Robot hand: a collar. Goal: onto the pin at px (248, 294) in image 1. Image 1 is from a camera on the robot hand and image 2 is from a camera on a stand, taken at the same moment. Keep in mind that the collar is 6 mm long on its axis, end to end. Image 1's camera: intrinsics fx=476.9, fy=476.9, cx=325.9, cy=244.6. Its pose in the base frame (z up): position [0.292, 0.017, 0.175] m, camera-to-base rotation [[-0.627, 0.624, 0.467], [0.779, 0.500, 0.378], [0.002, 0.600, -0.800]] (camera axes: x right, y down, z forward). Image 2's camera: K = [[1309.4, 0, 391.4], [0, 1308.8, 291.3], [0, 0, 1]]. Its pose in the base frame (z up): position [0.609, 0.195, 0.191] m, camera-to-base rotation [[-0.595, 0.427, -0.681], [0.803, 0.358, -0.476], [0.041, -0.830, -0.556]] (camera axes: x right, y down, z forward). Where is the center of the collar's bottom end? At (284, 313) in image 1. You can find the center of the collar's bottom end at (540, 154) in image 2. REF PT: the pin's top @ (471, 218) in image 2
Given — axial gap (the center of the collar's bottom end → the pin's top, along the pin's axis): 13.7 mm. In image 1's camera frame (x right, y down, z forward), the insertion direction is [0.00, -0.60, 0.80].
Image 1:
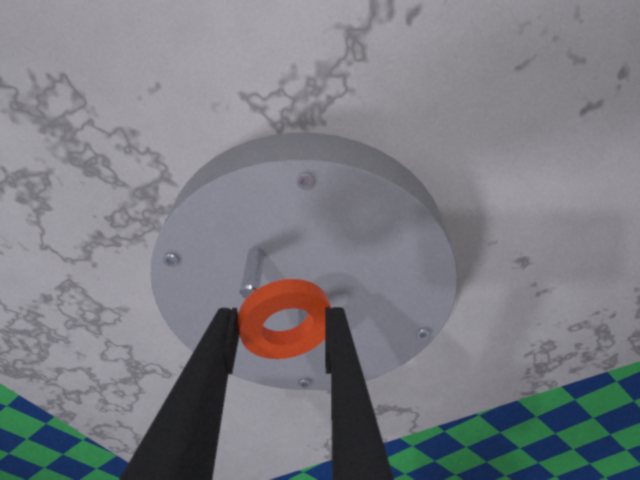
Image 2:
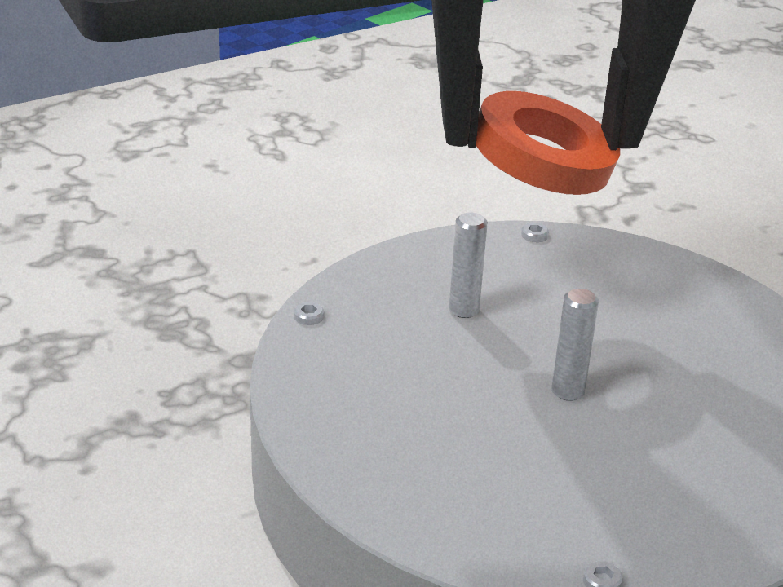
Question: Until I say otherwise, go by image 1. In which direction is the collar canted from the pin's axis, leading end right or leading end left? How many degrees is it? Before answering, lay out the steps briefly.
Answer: Leading end at (284, 313)
10 mm back along its center line: (290, 335)
If it were straight, that would be at (282, 335)
The difference has a component of 7.8 px right
At about 3.17 px/mm, that's 7.8 / 3.17 = 2.5 mm
Its rear end leans asin(2.5 / 10) = 14° that way, so its leading end points left
Answer: 14° left
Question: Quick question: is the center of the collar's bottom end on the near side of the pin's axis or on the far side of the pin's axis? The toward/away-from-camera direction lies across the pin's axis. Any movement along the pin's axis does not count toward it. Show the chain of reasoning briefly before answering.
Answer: Image 1: leading end at (284, 313), pin at (248, 294)
Image 2: leading end at (540, 154), pin at (471, 218)
Let g be the gap along the axis, d the offset away from image 1's camera, and s the offset to the right in image 1
s ≈ 13.0 mm
In image 1 it looks 4.3 mm out along the axis: 0.69 g + 0.72 d - 0.04 s = 4.3
In image 2 it looks 14.7 mm out along the axis: 0.86 g - 0.51 d - 0.02 s = 14.7
Solving: g = 13.6 mm, d = -6.4 mm
Answer: Near side
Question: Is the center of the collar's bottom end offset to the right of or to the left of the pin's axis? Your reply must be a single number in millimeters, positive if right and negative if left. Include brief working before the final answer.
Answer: Leading end at (284, 313), pin at (248, 294)
Gap along the axis ≈ 13.7 mm
Pushed straight on, it lands at (286, 285)
Its miss has a component of 36.6 px right
Scale that way ≈ 2.81 px/mm
Offset = 36.6 / 2.81 = 13.0 mm
Answer: 13.0
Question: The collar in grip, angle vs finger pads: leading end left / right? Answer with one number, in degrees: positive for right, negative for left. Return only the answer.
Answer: -14
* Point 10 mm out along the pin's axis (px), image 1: (245, 313)
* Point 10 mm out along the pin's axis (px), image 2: (475, 177)
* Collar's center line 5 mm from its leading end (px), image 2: (548, 134)
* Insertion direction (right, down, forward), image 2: [-0.04, 0.83, 0.56]
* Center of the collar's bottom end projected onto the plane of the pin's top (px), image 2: (533, 210)
